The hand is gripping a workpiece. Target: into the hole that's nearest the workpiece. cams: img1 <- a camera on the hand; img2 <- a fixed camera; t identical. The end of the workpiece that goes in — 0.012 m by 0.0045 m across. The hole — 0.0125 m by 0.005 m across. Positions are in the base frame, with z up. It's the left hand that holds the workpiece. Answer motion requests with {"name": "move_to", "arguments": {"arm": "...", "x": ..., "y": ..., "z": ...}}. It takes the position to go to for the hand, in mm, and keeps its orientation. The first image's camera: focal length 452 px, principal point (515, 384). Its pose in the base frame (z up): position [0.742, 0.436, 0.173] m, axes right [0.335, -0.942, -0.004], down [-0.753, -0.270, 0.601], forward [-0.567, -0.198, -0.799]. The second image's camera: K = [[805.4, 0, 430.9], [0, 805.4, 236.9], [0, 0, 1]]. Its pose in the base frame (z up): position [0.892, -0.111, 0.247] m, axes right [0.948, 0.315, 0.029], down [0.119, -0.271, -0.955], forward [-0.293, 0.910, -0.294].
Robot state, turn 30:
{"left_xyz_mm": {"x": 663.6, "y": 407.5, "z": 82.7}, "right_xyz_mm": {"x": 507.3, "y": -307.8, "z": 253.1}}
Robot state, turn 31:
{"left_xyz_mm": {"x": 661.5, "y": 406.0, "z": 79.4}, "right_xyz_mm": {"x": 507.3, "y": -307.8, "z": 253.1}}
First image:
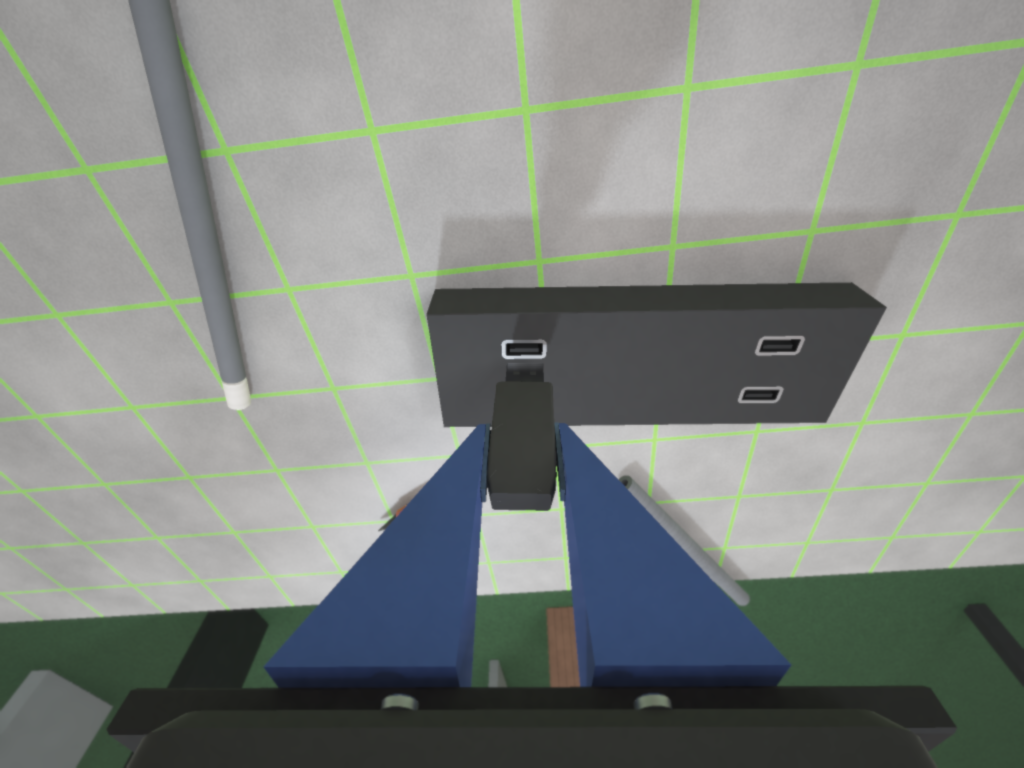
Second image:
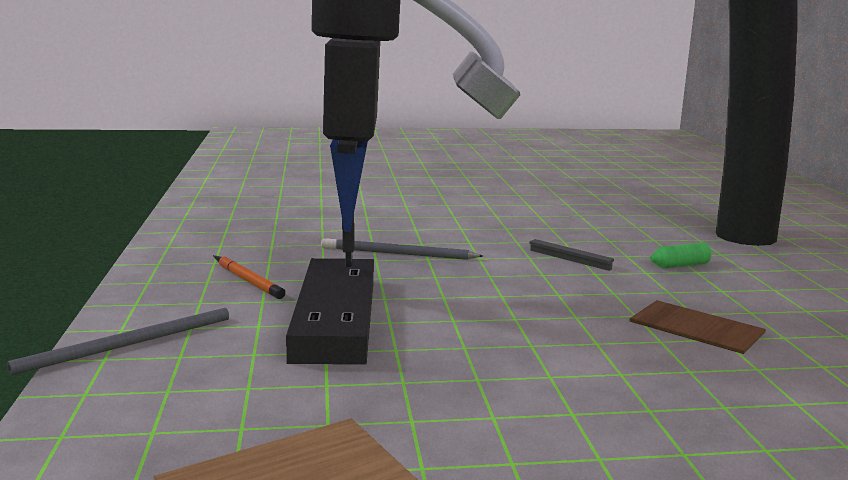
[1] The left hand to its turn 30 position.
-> {"name": "move_to", "arguments": {"arm": "left", "x": 663.6, "y": 407.5, "z": 82.7}}
